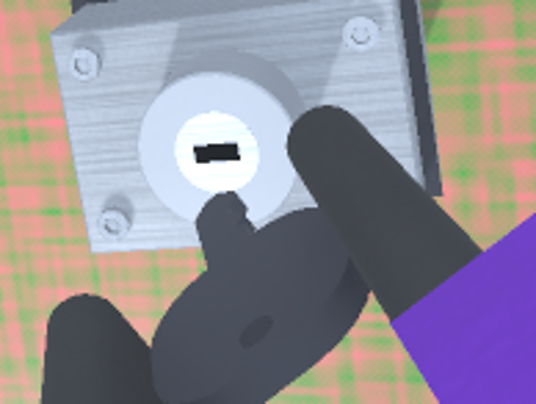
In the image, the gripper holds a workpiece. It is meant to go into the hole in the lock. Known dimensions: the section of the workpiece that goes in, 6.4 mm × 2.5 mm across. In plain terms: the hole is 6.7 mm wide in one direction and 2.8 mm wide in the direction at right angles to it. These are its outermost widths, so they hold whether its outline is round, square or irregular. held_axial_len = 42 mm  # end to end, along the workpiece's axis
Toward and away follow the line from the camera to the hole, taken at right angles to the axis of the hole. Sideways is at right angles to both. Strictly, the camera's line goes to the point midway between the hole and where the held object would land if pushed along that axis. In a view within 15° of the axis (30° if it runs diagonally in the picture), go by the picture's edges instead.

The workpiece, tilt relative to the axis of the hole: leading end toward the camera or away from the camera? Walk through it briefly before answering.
Leading end at (217, 204)
30 mm back along its center line: (254, 309)
If it were straight, that would be at (170, 323)
The difference has a component of 43.3 px toward the camera
At about 8.93 px/mm, that's 43.3 / 8.93 = 4.8 mm
Its tail end leans asin(4.8 / 30) = 9° that way, so its leading end points away from the camera
Answer: away
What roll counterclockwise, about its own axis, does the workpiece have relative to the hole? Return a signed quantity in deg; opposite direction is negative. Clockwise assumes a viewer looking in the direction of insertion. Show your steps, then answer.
Across its leading end, its midline runs from (211, 209) to (223, 200)
Matched to the hole, that would run from (210, 206) to (225, 203)
So it's rolled about 29° counterclockwise
Answer: +29
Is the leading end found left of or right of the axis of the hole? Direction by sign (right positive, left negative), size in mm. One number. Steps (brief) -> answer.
Leading end at (217, 204), hole at (216, 152)
Gap along the axis ≈ 20.2 mm
Pushed straight in, it lands at (239, 149)
Its miss has a component of 20.2 px right
Scale that way ≈ 6.93 px/mm
Offset = 20.2 / 6.93 = 2.9 mm
Answer: +2.9
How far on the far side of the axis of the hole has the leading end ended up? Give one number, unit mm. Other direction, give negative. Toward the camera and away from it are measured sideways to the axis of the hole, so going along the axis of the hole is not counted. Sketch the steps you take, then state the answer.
Leading end at (217, 204), hole at (216, 152)
Gap along the axis ≈ 20.2 mm
Pushed straight in, it lands at (239, 149)
Its miss has a component of 12.2 px toward the camera
Scale that way ≈ 6.37 px/mm
Offset = 12.2 / 6.37 = 1.9 mm
Answer: -1.9
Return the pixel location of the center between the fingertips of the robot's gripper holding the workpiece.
(249, 288)
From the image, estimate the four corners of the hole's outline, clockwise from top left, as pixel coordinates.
(192, 145), (237, 141), (240, 159), (195, 163)
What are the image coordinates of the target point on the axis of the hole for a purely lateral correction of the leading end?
(191, 207)
